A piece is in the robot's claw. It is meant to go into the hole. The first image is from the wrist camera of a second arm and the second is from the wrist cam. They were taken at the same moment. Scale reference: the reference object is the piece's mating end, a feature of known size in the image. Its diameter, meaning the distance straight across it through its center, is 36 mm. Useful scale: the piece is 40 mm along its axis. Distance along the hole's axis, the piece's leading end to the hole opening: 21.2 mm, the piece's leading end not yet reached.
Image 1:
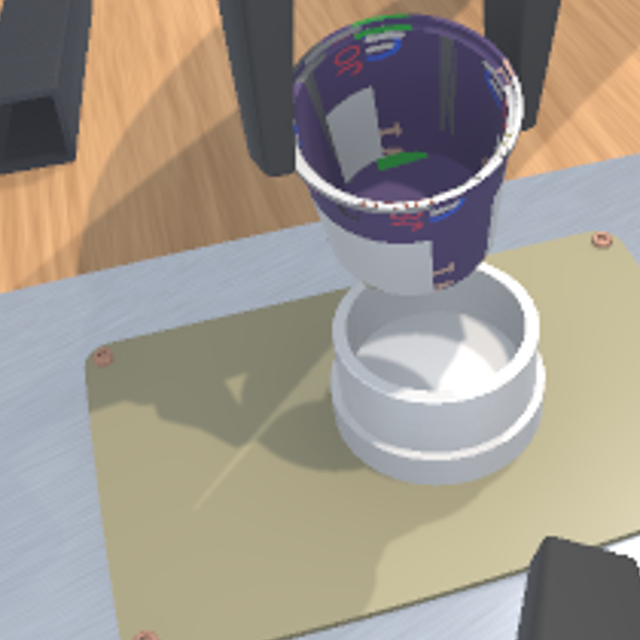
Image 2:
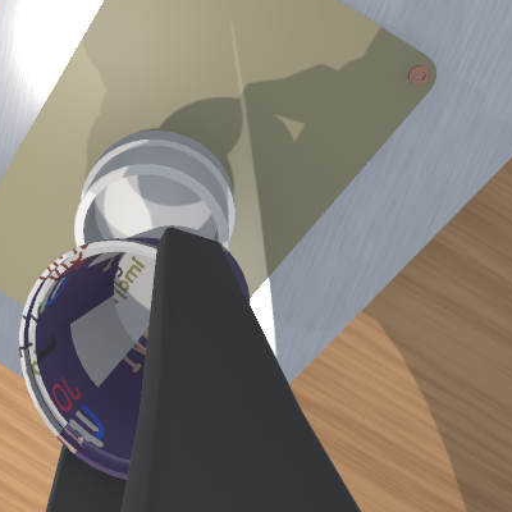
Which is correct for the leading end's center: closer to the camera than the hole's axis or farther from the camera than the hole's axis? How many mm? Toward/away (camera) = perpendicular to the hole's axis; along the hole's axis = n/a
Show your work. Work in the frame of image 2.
Image 2: leading end at (177,296), hole at (149,237)
Image 1: leading end at (412,219), hole at (435,322)
Let g be the gap along the axis, d the offset away from image 2's camera, and s the offset to the right in image 2
s ≈ 10.3 mm
In image 2 it looks 12.2 mm out along the axis: 0.48 g + 0.87 d - 0.06 s = 12.2
In image 1 it looks 21.9 mm out along the axis: 0.7 g + 0.46 d + 0.54 s = 21.9
Solving: g = 21.4 mm, d = 2.9 mm
So: 2.9 mm farther
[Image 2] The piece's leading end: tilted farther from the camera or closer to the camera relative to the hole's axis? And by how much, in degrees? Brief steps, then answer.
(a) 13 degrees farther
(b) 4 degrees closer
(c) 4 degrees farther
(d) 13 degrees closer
Leading end at (177,296)
30 mm back along its center line: (139,340)
If it were straight, that would be at (166,382)
The difference has a component of 28.2 px closer to the camera
At about 4.08 px/mm, that's 28.2 / 4.08 = 6.9 mm
Its tail end leans asin(6.9 / 30) = 13° that way, so its leading end points farther from the camera
So: a
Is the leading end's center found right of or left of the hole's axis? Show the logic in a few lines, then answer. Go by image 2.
Leading end at (177,296), hole at (149,237)
Gap along the axis ≈ 21.2 mm
Pushed straight in, it lands at (182,254)
Its miss has a component of 36.0 px right
Scale that way ≈ 3.49 px/mm
Offset = 36.0 / 3.49 = 10.3 mm
So: Right
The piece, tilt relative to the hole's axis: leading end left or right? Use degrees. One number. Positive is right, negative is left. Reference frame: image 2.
13
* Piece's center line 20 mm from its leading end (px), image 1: (406,166)
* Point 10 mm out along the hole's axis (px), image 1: (434,289)
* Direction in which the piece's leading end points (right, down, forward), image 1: [0.00, 0.50, 0.87]
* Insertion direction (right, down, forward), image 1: [-0.01, 0.75, 0.66]
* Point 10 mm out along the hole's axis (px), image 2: (144,255)
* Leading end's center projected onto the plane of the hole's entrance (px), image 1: (415,292)
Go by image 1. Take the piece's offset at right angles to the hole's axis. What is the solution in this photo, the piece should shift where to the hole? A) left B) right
B
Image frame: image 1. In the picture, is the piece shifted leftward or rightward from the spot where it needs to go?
It's shifted leftward.
